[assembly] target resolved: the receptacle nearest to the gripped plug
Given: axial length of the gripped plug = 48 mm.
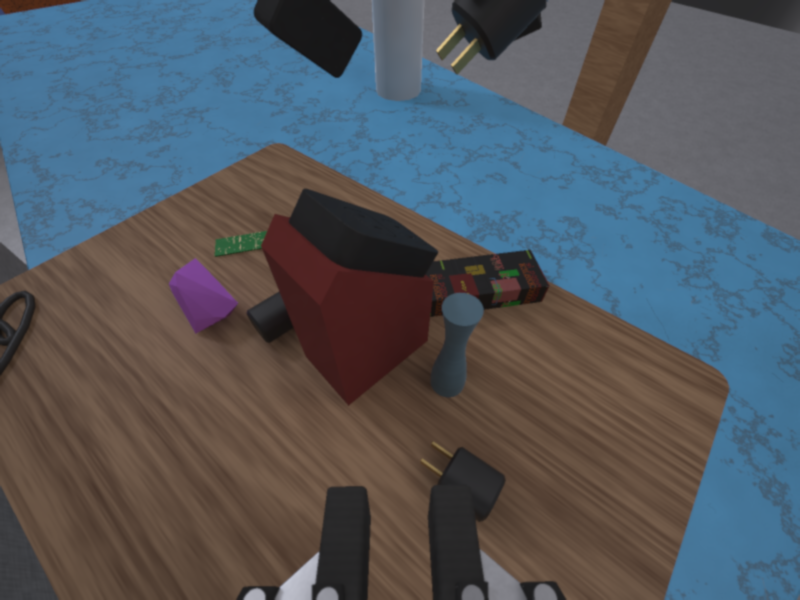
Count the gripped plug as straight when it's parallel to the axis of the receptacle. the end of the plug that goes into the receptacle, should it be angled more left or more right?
right
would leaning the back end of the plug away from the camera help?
yes
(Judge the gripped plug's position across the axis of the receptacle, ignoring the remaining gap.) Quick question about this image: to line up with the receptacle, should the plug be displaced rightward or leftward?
It should be displaced rightward.
